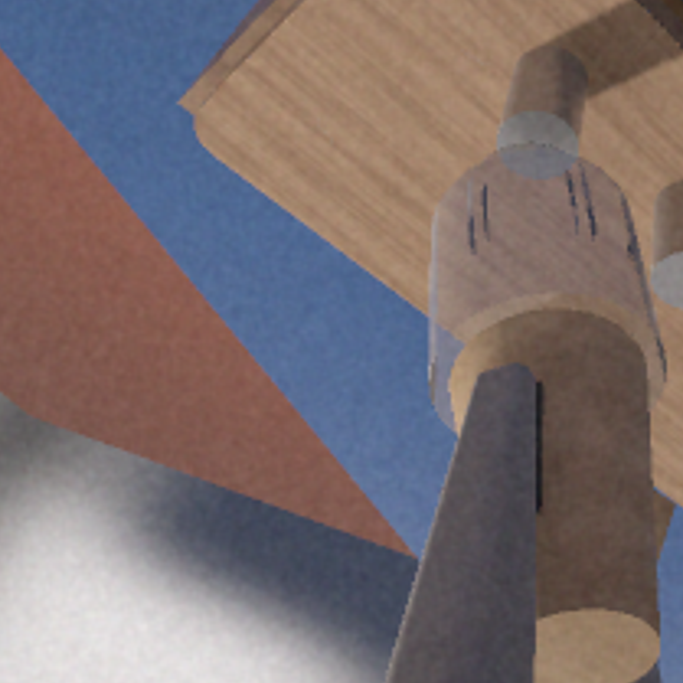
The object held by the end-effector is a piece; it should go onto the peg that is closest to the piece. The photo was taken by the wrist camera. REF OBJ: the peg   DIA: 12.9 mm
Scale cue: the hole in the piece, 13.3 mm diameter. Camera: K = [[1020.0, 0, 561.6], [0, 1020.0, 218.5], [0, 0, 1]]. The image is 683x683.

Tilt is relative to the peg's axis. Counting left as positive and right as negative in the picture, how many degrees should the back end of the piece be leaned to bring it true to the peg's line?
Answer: 10°

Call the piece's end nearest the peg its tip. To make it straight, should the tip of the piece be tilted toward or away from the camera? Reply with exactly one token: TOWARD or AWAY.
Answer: TOWARD

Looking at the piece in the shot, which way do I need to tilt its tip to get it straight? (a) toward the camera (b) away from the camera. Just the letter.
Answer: a
